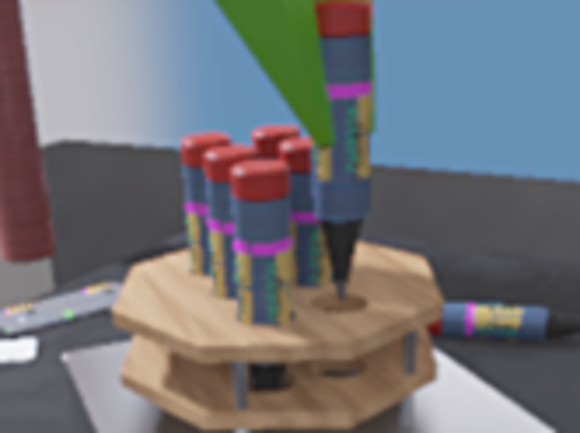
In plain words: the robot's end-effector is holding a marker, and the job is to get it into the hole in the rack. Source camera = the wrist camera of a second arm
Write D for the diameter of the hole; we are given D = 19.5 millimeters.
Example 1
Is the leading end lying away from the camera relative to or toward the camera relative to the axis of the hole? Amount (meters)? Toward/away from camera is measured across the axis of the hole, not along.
Unclear from this view: probably between 0.004 m toward and 0.010 m away. A closer look or another angle would help.

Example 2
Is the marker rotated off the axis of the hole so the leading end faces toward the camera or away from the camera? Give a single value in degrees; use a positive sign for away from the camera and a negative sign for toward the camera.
0.0
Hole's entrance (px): [339, 302]
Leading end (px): [341, 300]
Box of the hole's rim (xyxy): [310, 293, 368, 313]
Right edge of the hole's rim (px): [368, 302]
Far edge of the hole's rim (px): [339, 293]
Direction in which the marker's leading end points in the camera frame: [0.05, 0.89, 0.45]
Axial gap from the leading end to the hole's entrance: 0.001 m
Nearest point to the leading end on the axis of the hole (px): [339, 299]
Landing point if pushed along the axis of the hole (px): [341, 303]
